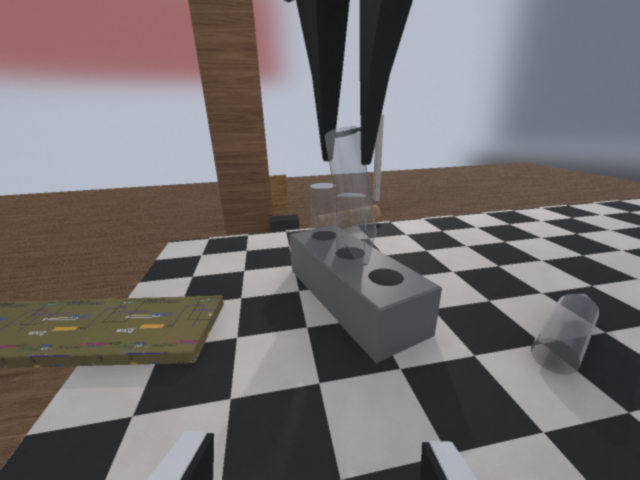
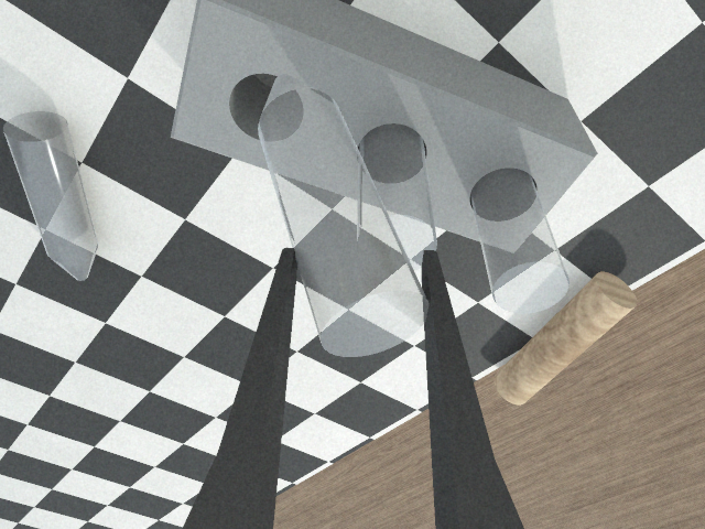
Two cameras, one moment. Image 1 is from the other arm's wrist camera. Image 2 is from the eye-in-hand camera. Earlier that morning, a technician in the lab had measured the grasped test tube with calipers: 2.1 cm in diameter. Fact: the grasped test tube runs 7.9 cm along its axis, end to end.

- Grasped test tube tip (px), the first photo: (363, 264)
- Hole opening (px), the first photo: (385, 276)
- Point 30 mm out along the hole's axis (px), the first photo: (388, 232)
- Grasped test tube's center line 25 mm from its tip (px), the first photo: (357, 223)
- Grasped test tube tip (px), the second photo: (284, 82)
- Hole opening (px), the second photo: (266, 109)
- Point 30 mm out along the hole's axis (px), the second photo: (251, 165)
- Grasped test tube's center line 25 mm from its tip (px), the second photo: (306, 141)
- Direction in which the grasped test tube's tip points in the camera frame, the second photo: [-0.28, -0.76, 0.58]
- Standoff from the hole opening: 12.0 mm
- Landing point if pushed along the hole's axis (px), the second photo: (288, 63)
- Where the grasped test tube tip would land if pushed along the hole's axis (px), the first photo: (363, 282)
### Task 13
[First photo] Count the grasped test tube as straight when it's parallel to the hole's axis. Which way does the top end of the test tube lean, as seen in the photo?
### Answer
Left
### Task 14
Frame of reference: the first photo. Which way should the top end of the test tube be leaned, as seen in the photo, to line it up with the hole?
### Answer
Right
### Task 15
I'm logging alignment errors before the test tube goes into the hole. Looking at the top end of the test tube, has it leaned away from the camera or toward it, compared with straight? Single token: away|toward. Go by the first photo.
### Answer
away
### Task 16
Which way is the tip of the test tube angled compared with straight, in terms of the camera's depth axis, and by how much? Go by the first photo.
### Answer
Toward the camera, 16°
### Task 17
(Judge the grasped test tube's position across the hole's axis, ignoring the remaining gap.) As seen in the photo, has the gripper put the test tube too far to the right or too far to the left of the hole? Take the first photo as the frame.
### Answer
It has put it too far to the left.
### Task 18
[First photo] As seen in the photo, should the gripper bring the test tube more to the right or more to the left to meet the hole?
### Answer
It should bring it more to the right.
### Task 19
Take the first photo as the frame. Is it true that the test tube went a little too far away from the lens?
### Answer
No
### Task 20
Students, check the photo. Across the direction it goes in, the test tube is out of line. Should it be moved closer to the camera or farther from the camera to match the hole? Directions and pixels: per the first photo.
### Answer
Farther
